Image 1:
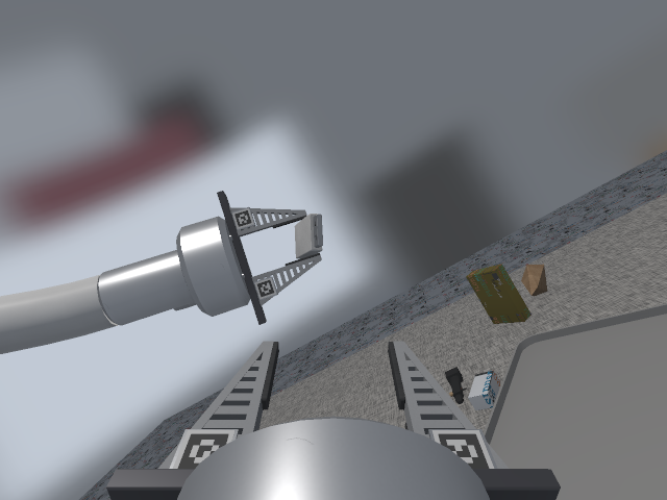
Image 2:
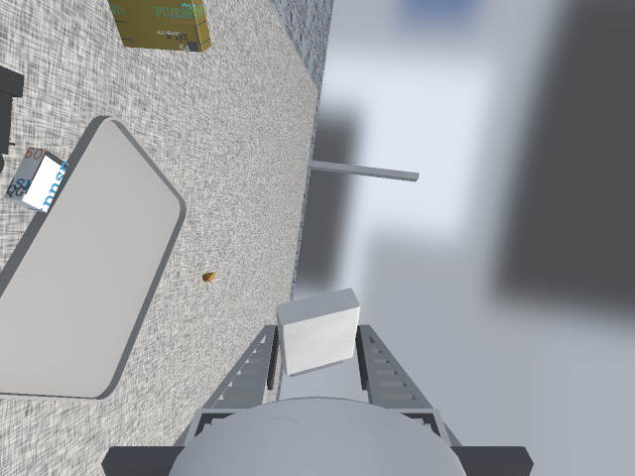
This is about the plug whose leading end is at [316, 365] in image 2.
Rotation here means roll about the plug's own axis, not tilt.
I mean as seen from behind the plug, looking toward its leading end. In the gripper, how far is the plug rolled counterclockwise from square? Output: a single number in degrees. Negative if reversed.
+17
